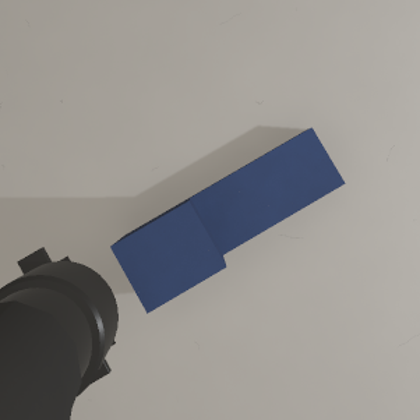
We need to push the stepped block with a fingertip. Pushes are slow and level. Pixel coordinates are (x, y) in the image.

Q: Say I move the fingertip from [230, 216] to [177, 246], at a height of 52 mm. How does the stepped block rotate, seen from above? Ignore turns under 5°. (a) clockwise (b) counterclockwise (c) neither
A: c
